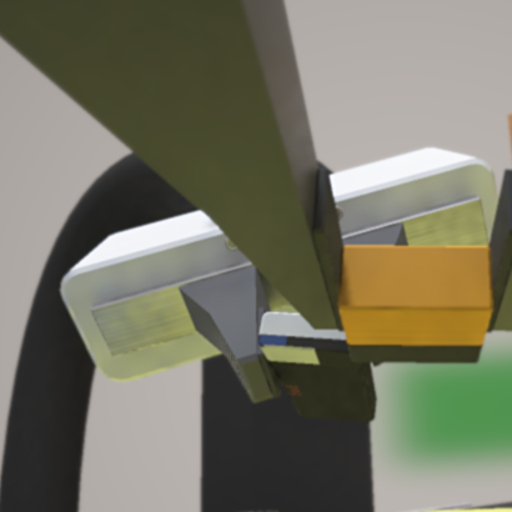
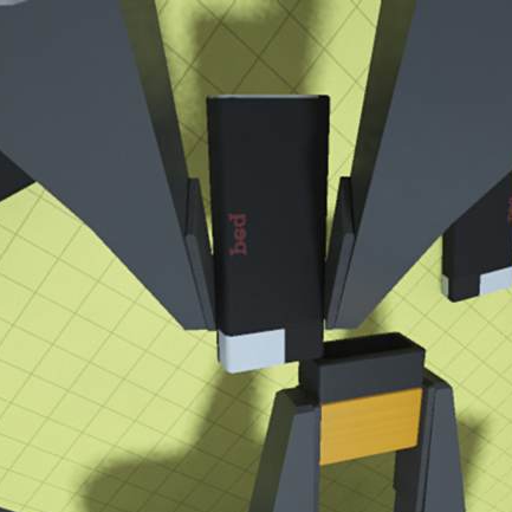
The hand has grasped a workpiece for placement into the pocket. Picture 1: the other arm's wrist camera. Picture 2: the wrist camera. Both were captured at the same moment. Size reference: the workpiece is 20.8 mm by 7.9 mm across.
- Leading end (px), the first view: [310, 331]

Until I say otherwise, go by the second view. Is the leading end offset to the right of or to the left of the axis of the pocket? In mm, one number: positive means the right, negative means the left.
-18.8

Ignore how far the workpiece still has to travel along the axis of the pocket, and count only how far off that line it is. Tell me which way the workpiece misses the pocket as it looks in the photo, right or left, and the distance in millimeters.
Left, 18.8 millimeters

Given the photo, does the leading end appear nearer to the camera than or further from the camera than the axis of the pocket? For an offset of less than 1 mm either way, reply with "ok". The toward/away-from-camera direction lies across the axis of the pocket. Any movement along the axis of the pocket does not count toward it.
Nearer

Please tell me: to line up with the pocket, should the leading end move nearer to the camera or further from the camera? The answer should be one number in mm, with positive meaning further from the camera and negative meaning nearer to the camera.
9.4
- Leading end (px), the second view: [270, 358]
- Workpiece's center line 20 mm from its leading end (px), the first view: [324, 367]
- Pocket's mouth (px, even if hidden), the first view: [415, 335]
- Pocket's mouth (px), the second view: [361, 346]

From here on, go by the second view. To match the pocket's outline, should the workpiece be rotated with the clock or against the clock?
with

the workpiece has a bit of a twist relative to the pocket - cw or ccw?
ccw

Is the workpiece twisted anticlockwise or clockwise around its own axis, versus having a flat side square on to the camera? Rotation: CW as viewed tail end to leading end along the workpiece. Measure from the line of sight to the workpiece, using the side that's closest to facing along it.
Anticlockwise
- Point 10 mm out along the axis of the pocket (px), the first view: [415, 354]
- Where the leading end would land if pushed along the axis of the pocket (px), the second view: [270, 361]
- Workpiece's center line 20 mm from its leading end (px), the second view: [270, 261]
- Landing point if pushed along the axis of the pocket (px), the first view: [310, 330]
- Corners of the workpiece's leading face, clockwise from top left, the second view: [218, 360], [307, 345], [323, 357], [229, 373]
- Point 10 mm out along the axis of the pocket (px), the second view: [364, 301]

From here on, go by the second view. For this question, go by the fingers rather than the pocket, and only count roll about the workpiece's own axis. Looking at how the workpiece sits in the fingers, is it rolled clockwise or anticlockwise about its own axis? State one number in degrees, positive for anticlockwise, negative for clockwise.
23

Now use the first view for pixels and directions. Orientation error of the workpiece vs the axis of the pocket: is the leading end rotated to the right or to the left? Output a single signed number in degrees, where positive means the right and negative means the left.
0
